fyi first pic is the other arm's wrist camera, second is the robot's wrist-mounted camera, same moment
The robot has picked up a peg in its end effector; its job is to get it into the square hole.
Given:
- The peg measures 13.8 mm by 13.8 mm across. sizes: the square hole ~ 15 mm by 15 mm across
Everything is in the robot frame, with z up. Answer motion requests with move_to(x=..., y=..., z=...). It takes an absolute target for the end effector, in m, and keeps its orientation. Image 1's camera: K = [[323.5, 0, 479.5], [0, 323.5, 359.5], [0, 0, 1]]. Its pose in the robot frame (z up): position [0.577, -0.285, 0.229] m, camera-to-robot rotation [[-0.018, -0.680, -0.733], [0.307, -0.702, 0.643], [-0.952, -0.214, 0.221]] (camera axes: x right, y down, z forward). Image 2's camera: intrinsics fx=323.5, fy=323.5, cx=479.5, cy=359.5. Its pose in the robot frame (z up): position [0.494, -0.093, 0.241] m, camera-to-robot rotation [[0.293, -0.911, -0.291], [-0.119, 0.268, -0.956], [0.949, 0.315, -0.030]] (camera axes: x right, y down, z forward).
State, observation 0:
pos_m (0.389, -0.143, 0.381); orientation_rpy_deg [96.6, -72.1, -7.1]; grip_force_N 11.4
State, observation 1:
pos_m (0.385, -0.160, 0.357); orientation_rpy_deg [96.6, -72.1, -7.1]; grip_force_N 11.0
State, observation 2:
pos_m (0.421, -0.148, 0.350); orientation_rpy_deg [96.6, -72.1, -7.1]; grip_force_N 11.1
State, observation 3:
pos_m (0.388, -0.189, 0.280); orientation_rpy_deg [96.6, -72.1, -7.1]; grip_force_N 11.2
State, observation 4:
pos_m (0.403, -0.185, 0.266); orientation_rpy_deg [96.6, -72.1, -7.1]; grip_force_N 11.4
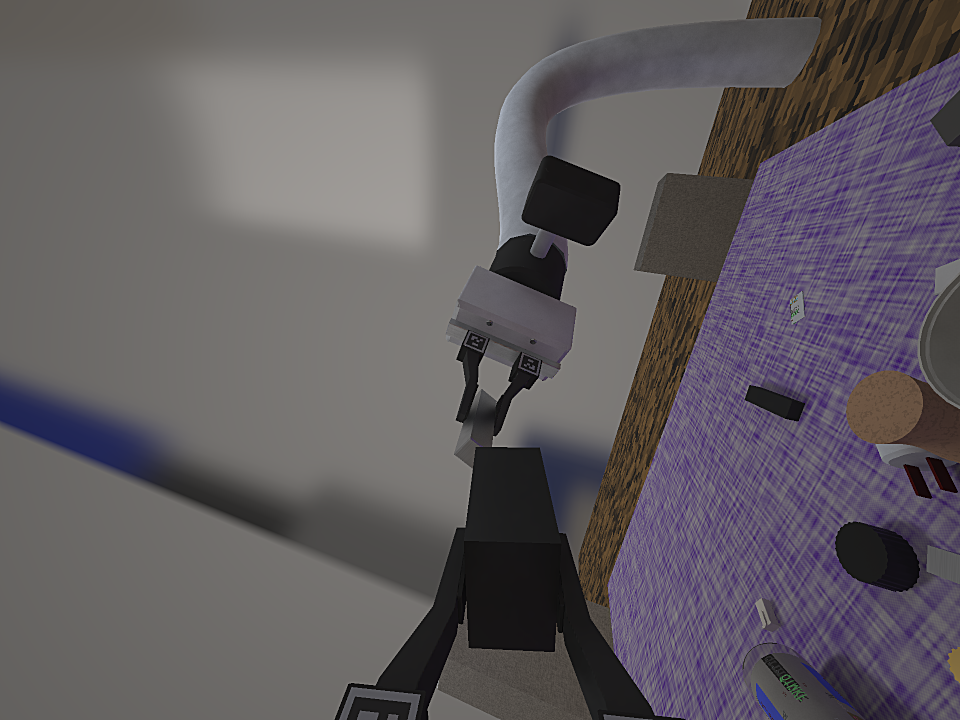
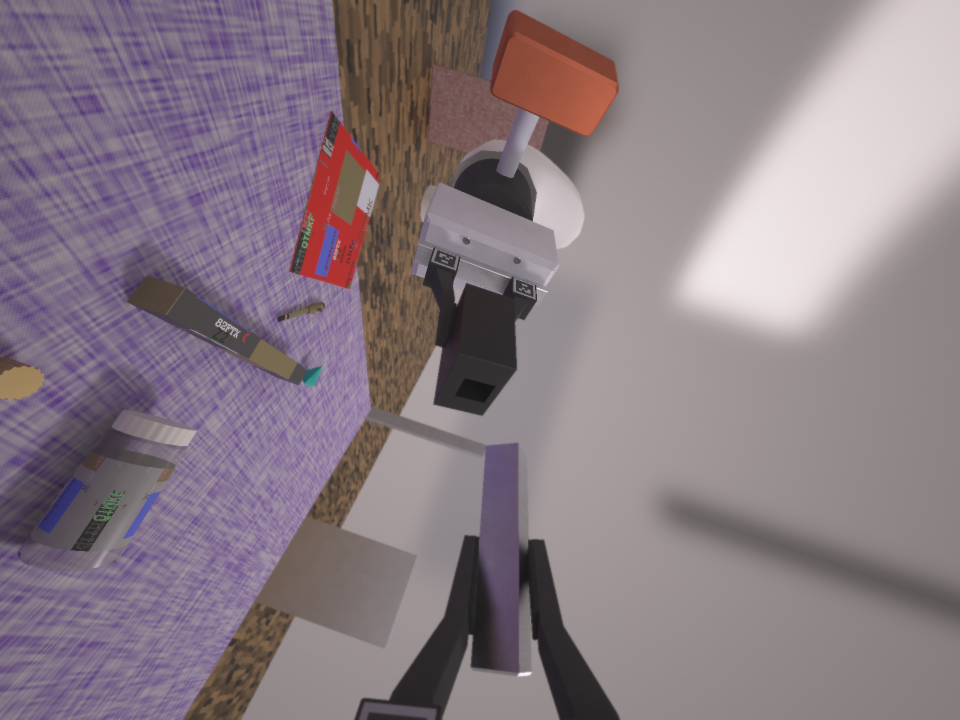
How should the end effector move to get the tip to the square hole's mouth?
move_to(x=0.416, y=-0.204, z=0.245)

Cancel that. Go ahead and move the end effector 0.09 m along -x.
move_to(x=0.313, y=-0.185, z=0.266)

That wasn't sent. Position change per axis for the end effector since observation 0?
(0.014, -0.042, -0.115)
